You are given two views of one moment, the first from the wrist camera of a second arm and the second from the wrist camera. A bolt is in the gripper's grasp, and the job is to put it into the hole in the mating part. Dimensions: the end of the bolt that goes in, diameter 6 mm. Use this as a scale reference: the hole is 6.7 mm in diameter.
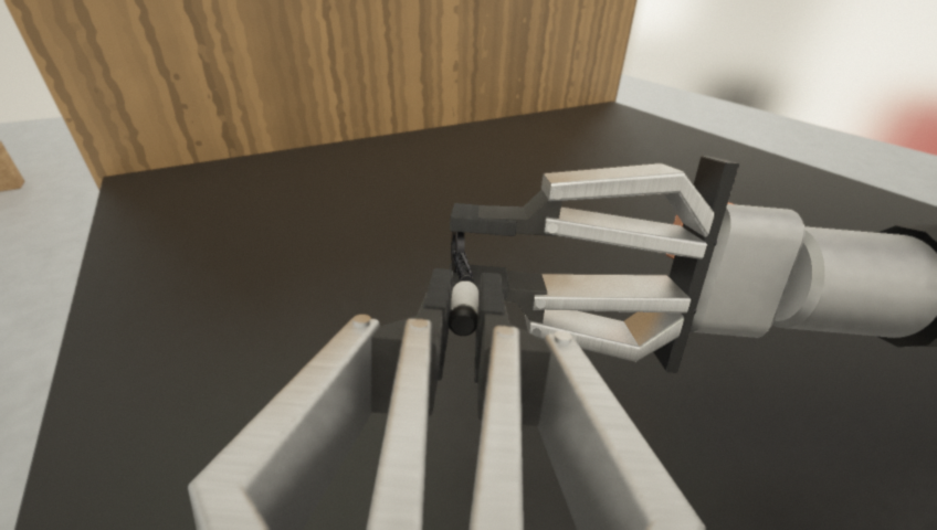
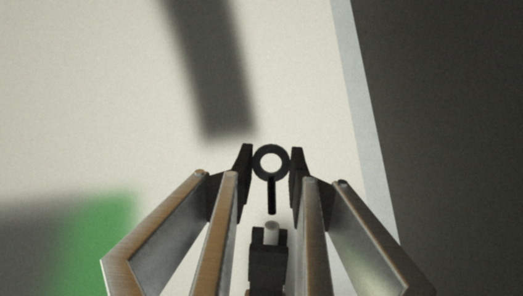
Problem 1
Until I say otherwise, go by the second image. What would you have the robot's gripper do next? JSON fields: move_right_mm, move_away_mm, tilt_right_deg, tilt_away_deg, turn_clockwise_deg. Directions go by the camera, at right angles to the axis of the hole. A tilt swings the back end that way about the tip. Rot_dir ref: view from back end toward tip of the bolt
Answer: {"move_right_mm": 0.7, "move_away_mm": 0.1, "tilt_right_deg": 5, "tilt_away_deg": -10, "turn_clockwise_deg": 0}
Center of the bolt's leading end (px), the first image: (466, 281)
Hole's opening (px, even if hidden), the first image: (465, 293)
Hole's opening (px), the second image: (272, 225)
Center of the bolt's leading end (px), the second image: (272, 213)
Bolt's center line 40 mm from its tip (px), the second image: (270, 156)
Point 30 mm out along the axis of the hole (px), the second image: (275, 188)
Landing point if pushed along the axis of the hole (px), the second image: (271, 225)
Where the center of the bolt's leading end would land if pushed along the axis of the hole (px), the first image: (465, 291)
